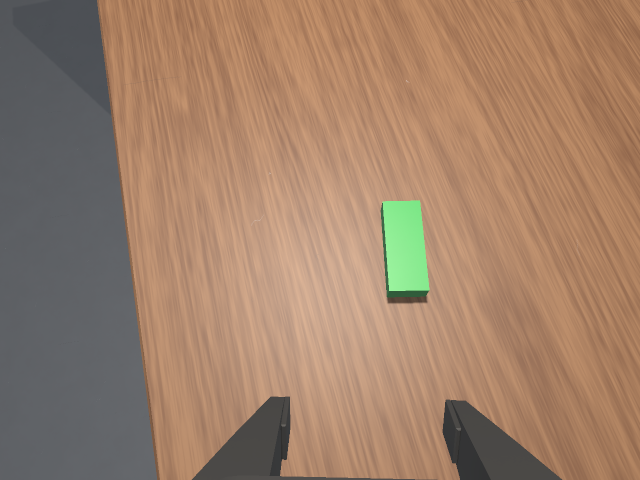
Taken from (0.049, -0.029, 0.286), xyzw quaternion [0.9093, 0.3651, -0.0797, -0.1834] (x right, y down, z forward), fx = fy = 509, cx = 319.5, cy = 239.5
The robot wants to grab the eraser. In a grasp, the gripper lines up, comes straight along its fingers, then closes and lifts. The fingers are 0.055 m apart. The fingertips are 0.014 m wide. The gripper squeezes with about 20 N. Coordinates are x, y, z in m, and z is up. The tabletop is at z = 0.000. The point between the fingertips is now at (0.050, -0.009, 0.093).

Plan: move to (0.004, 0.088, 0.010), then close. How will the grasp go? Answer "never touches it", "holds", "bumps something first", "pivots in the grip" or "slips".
holds
